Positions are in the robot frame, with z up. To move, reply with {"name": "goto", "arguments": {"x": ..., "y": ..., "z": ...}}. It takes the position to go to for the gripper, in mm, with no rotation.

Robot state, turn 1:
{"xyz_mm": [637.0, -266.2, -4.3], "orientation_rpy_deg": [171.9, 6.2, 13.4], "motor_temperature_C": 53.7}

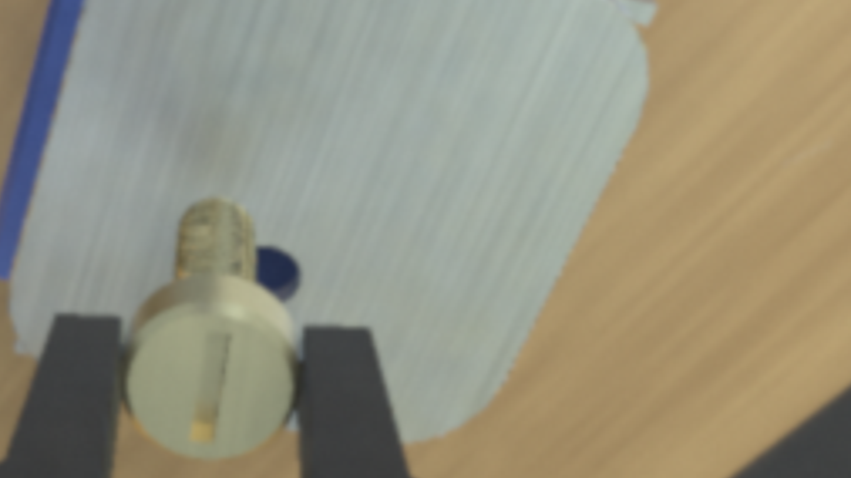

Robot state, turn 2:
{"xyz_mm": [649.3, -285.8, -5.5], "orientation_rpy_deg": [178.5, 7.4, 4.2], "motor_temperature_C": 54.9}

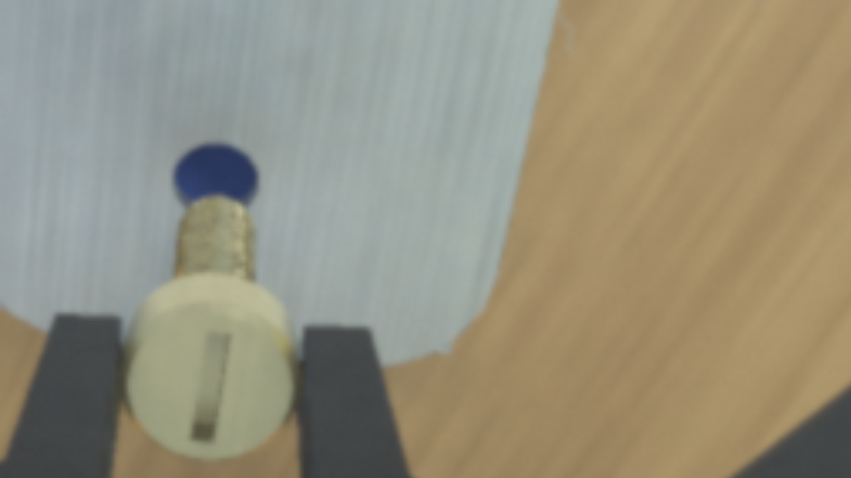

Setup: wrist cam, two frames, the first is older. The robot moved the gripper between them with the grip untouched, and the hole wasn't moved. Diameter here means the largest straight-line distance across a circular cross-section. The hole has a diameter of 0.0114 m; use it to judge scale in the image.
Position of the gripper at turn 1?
[637.0, -266.2, -4.3]
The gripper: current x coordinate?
649.3
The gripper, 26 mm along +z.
{"name": "goto", "arguments": {"x": 649.3, "y": -285.8, "z": 20.5}}
